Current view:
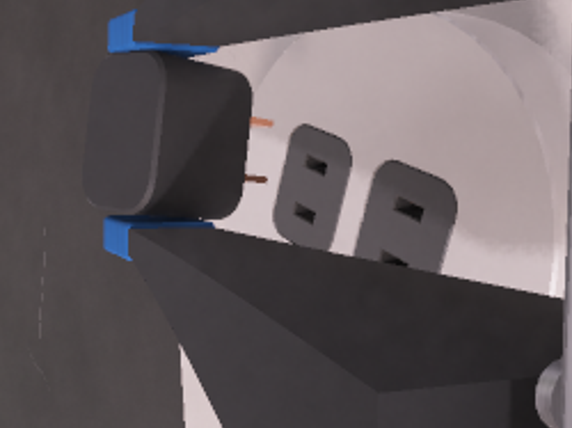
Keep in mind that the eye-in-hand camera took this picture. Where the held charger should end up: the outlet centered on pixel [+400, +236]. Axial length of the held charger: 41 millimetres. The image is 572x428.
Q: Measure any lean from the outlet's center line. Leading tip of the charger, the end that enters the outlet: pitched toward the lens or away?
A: Away

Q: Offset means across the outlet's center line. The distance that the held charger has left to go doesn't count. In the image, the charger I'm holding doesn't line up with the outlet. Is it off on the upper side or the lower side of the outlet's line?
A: upper

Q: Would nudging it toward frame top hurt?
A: Yes

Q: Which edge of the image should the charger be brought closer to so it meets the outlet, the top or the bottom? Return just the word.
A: bottom

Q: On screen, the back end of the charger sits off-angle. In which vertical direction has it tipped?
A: Up

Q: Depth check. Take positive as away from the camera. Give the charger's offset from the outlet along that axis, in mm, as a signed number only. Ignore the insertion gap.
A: +20.1

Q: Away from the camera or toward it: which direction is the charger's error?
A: Away from the camera.

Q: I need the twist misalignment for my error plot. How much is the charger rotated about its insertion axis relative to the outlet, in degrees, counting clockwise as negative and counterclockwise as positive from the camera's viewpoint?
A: 15°
